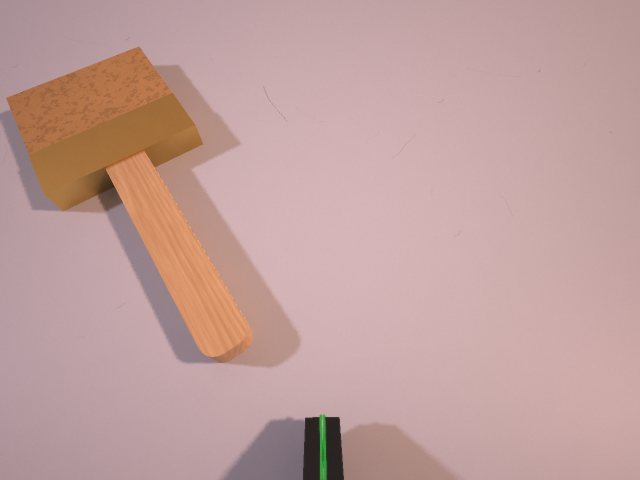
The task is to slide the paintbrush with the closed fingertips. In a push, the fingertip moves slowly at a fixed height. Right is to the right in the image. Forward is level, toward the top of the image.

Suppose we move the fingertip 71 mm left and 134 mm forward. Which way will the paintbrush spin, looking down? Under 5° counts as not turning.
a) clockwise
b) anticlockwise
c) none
b

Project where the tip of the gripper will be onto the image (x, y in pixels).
(176, 125)

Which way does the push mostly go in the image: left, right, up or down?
up

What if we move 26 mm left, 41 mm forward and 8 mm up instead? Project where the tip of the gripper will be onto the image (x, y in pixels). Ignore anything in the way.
(250, 302)
